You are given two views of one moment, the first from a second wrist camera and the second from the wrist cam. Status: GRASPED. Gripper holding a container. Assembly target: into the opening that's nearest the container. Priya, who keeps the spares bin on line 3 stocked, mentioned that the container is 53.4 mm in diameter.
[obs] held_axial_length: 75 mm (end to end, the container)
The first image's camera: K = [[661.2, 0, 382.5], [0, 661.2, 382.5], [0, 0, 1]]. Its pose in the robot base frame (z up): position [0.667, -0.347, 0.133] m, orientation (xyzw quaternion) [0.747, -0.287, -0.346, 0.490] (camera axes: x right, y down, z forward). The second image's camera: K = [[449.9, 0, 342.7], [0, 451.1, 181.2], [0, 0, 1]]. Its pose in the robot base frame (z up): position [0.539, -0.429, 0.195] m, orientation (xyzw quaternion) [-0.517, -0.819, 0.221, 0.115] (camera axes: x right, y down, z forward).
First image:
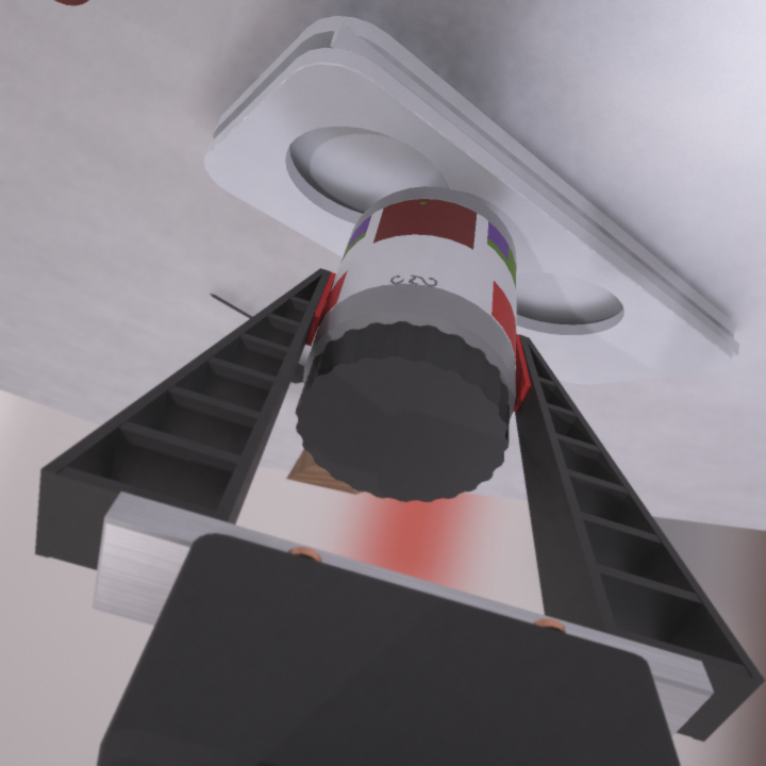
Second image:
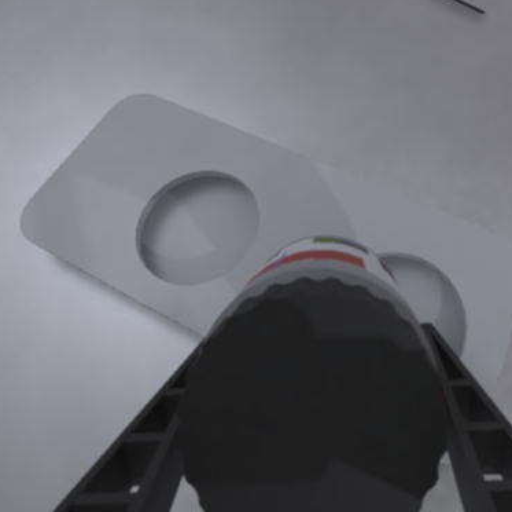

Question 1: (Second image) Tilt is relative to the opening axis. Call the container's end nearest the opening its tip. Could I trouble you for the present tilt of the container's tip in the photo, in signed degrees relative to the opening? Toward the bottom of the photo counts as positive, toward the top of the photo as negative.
-29°

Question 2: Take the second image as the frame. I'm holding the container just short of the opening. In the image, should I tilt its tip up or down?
Down

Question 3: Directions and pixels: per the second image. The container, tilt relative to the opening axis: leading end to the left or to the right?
left

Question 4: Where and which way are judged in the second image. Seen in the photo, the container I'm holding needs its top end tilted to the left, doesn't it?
Yes

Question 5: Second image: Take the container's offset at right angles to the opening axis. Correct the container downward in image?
No

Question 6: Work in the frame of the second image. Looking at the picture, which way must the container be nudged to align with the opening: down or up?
Up

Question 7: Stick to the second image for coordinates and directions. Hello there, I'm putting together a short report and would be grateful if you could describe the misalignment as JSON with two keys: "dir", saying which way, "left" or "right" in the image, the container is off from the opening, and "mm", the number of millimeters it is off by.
{"dir": "left", "mm": 26}

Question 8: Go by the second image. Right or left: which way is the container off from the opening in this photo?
It's off to the left.
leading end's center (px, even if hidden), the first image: (431, 261)
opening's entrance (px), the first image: (367, 184)
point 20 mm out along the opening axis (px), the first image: (352, 238)
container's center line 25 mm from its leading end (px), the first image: (422, 309)
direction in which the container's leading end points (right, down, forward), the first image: [0.15, -0.69, 0.71]
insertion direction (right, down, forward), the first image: [0.24, -0.93, 0.28]
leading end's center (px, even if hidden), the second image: (325, 310)
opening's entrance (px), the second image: (395, 318)
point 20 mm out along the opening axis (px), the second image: (399, 306)
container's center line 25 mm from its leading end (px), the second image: (322, 334)
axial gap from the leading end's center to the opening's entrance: 20 mm
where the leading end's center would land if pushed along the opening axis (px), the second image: (329, 321)
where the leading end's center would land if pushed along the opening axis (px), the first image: (444, 208)

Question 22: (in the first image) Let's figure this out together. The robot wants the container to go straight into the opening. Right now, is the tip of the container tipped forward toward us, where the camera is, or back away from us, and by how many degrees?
Back away from us, 29 degrees.

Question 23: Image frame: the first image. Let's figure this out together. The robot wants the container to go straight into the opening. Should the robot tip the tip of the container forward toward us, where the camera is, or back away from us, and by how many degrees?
Forward toward us, 29 degrees.
